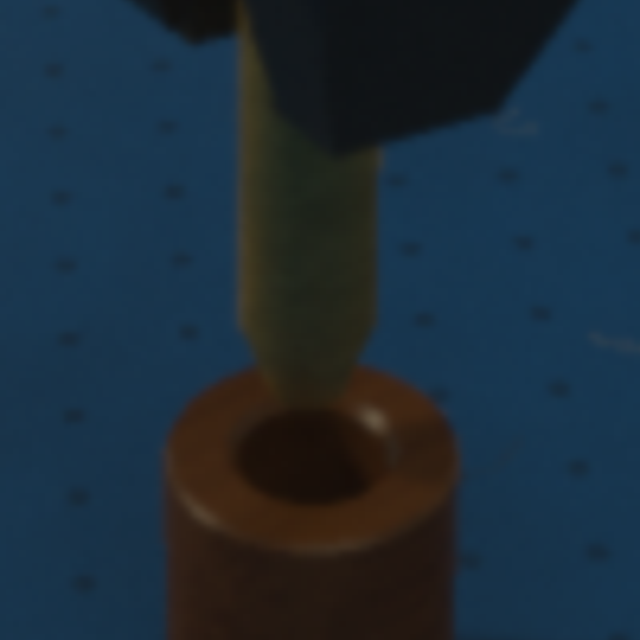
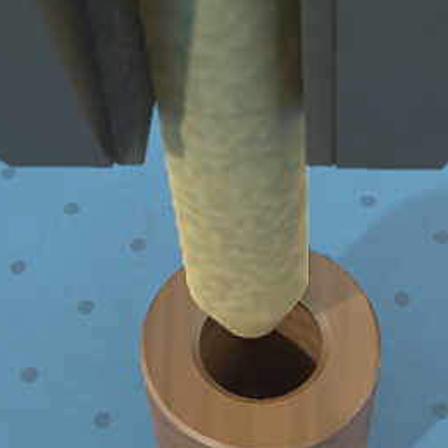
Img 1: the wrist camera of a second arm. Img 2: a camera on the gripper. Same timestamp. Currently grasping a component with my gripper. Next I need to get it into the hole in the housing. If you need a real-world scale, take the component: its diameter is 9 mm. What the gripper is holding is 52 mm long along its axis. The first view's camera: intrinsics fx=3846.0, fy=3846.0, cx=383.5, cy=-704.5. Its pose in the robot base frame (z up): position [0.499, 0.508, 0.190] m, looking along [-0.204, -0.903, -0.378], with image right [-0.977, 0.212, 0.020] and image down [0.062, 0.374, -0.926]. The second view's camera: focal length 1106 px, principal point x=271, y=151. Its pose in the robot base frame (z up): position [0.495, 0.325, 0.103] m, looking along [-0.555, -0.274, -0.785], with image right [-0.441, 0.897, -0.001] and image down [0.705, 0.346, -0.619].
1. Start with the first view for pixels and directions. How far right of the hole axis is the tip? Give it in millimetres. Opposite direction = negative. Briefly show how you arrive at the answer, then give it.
Tip at x=307, y=387, hole at x=312, y=448
Gap along the axis ≈ 4.4 mm
Pushed straight in, it lands at x=306, y=442
Its miss has a component of 5.7 px left
Scale that way ≈ 15.09 px/mm
Offset = 5.7 / 15.09 = 0.4 mm
Answer: -0.4
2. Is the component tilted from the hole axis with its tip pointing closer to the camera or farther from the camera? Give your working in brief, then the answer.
Tip at x=307, y=387
10 mm back along its center line: x=308, y=258
If it were straight, that would be at x=309, y=261
The difference has a component of 3.4 px farther from the camera
At about 9.4 px/mm, that's 3.4 / 9.4 = 0.4 mm
Its top leans asin(0.4 / 10) = 2° that way, so its tip points closer to the camera
Answer: closer
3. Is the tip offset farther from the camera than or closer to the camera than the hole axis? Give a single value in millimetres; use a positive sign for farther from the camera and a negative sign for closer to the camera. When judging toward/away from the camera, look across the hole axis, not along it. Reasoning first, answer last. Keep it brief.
The first view: tip at x=307, y=387, hole at x=312, y=448
The second view: tip at x=251, y=310, hole at x=260, y=338
Let g be the gap along the axis, d the offset away from the first view's camera, and s the offset to the right in the first view
s ≈ -0.4 mm
In the first view it looks 3.8 mm out along the axis: 0.78 g + 0.63 d = 3.8
In the second view it looks -0.7 mm across the axis (right is positive): -0.77 d + 0.63 s = -0.7
Solving: g = 4.4 mm, d = 0.6 mm
Answer: 0.6
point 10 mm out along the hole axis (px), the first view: x=314, y=323
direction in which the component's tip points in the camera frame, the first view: [-0.01, 0.94, 0.35]
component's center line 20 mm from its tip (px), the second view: x=236, y=147
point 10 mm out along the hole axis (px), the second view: x=259, y=272
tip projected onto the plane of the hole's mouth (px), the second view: x=252, y=337
